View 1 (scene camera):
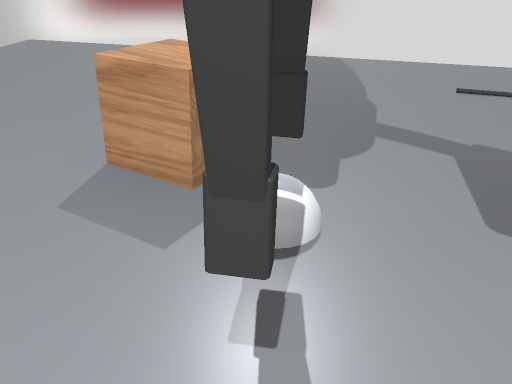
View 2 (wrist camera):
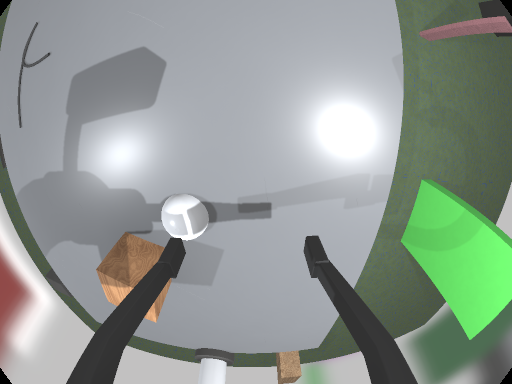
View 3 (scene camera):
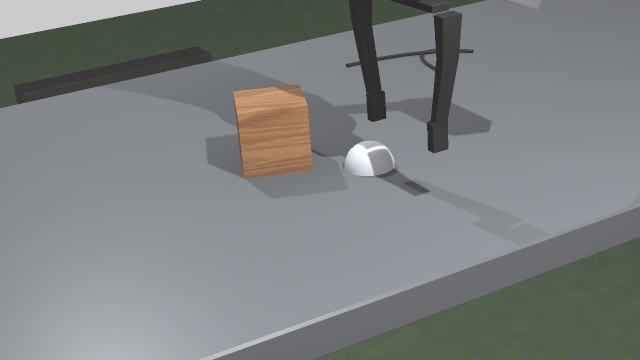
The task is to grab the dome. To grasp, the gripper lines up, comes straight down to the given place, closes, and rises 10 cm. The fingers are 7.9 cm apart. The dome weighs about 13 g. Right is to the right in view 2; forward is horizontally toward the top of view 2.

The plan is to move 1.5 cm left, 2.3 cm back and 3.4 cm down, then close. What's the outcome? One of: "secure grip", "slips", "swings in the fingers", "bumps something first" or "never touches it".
bumps something first

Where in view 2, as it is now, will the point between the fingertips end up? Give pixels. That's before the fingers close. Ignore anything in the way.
(228, 240)

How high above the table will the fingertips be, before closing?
1.1 cm

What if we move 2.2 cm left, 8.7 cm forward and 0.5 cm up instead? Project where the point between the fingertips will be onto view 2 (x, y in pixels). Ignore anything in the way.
(189, 100)
